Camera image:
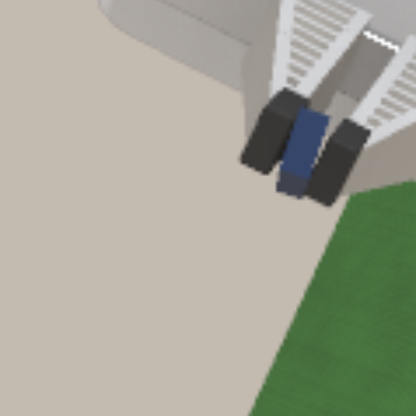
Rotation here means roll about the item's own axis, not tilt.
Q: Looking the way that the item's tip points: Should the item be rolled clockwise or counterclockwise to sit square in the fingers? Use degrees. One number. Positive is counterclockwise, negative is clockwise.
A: 8
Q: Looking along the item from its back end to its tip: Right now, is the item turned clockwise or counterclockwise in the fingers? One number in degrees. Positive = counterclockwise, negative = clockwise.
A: -8
